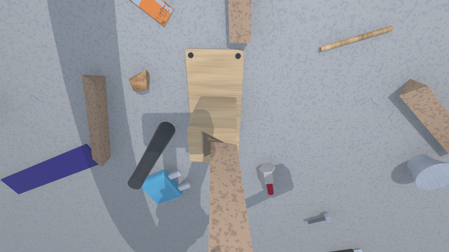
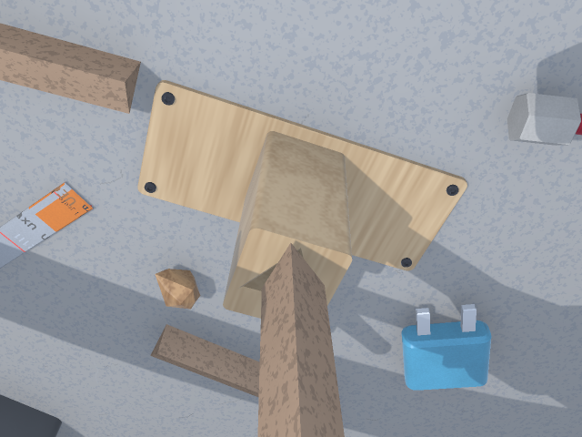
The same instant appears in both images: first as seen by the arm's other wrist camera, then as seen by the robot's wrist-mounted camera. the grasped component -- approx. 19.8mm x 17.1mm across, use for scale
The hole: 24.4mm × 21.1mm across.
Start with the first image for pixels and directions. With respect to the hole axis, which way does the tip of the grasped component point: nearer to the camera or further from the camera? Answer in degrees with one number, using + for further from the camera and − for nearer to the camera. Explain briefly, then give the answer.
If it were straight, the grasped component would be seen about 36° from end-on
It's seen about 39° from end-on
Its back end leans 39 - 36 = 3° further from the camera, so its tip points nearer to the camera
Final answer: -3

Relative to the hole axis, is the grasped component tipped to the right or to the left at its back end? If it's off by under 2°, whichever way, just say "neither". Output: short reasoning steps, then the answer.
Tip at [222, 148]
50 mm back along its center line: [225, 204]
If it were straight, that would be at [217, 201]
The difference has a component of 8.9 px to the right
At about 1.78 px/mm, that's 8.9 / 1.78 = 5.0 mm
Its back end leans asin(5.0 / 50) = 6° that way, so its tip points to the left
Final answer: right

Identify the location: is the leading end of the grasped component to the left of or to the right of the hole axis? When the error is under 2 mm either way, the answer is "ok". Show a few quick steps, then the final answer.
Tip at [222, 148], hole at [211, 145]
Gap along the axis ≈ 3.5 mm
Pushed straight in, it lands at [222, 146]
Its miss has a component of 10.8 px to the right
Scale that way ≈ 1.28 px/mm
Offset = 10.8 / 1.28 = 8.4 mm
Final answer: right

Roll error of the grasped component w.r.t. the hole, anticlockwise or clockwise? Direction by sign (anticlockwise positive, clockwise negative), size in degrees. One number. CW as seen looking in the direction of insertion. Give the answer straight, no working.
21

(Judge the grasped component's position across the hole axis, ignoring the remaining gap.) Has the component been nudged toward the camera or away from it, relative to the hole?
Toward it

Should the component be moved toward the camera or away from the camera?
away from the camera

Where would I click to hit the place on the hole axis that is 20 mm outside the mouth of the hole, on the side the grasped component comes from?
[209, 162]

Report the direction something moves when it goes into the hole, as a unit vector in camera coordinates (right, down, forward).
[0.06, -0.49, 0.87]

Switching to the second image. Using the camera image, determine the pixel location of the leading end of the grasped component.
[292, 272]

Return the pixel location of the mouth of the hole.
[284, 283]

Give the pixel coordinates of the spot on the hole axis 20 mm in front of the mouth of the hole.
[280, 331]

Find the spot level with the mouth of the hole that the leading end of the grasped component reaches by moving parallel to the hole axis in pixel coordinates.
[292, 265]

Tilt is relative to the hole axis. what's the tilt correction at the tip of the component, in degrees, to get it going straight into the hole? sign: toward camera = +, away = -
+4°

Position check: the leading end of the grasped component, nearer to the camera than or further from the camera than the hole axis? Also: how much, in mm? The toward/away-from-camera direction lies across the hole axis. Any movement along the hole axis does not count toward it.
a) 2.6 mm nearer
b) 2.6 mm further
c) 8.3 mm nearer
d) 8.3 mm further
c
